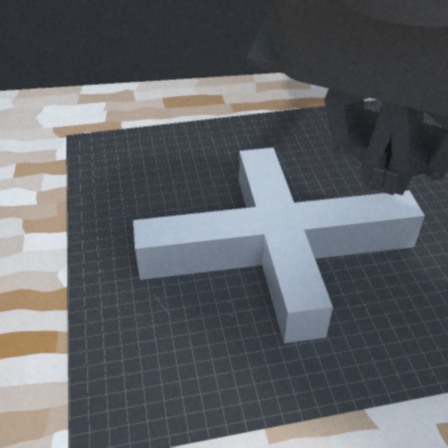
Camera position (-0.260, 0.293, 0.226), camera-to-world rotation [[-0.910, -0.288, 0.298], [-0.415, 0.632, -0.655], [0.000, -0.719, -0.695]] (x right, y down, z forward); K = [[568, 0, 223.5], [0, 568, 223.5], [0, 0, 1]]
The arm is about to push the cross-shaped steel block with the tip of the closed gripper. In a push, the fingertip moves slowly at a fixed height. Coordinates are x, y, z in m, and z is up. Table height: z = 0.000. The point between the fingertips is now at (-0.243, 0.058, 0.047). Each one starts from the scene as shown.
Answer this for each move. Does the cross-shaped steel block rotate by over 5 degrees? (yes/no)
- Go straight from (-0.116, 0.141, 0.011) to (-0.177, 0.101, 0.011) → no
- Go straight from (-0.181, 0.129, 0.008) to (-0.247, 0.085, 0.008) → yes
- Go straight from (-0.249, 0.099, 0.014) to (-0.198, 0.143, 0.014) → yes
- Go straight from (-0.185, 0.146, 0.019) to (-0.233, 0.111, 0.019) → yes
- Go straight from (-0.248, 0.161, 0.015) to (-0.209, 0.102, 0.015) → no
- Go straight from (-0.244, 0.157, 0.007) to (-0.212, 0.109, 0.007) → no
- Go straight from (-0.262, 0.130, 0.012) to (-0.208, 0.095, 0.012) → yes
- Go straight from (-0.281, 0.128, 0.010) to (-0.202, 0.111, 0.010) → yes
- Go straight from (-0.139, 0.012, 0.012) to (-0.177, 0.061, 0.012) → no
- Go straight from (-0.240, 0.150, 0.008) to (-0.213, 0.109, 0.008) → no
